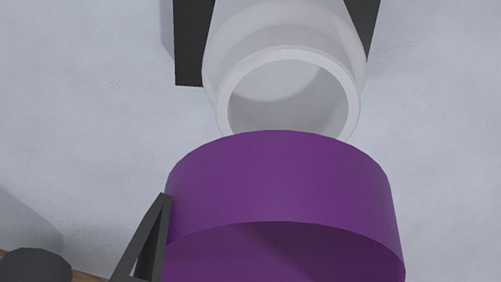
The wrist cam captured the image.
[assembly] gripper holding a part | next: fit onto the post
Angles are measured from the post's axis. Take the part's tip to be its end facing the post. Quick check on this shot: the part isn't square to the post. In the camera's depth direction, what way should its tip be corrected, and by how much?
Away from the camera, 14.0°

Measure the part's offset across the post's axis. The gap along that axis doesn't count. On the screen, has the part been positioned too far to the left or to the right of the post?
It has been positioned too far to the left.

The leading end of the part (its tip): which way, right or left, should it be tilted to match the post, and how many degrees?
Left, 3.3°

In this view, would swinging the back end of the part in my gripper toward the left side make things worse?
Yes

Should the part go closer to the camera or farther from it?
Farther

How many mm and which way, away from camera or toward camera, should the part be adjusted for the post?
5 mm away from the camera.
